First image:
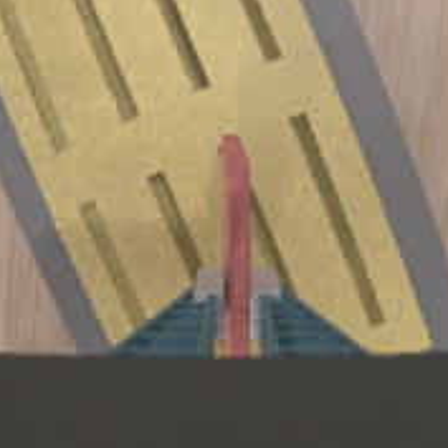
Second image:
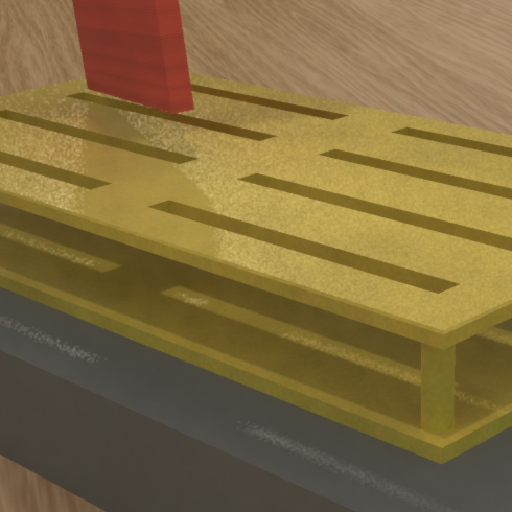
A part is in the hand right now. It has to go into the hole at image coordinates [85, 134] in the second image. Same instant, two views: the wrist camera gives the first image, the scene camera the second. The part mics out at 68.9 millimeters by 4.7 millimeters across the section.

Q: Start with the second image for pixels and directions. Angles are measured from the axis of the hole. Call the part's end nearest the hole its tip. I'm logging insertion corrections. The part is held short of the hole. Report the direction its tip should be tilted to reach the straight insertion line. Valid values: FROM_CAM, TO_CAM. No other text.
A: FROM_CAM
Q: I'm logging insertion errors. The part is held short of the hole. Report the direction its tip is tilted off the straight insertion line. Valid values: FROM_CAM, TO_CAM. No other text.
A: TO_CAM
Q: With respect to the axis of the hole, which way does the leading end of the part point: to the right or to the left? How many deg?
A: Right, 4°
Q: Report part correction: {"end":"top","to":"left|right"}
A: {"end":"top","to":"right"}
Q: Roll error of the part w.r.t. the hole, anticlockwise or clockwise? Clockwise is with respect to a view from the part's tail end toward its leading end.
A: Clockwise
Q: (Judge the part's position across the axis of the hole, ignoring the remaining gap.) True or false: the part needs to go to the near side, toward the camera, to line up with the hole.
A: True
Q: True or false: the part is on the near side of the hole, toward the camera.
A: False
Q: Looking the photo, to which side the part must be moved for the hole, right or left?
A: Left
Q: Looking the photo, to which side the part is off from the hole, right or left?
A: Right
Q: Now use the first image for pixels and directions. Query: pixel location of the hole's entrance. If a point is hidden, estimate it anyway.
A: (270, 252)
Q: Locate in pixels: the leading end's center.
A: (230, 252)
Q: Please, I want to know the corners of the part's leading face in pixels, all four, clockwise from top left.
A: (221, 133), (238, 133), (238, 359), (223, 359)
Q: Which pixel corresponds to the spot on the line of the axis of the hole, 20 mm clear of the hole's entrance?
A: (273, 266)
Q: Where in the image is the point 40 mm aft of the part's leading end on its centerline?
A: (238, 306)
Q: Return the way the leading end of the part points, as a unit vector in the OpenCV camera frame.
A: [-0.07, -0.29, 0.95]
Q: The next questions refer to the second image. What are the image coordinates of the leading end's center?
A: (135, 98)
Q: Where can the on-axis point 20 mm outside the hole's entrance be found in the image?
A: (76, 42)
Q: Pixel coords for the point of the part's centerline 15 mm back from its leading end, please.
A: (124, 28)
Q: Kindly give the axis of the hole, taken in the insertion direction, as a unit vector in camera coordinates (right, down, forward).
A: [0.04, 0.90, 0.43]
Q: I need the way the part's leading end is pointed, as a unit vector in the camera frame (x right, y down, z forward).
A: [0.13, 0.93, 0.34]
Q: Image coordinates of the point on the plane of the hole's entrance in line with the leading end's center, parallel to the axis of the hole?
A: (138, 129)
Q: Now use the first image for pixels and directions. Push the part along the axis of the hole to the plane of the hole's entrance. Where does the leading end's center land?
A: (230, 248)
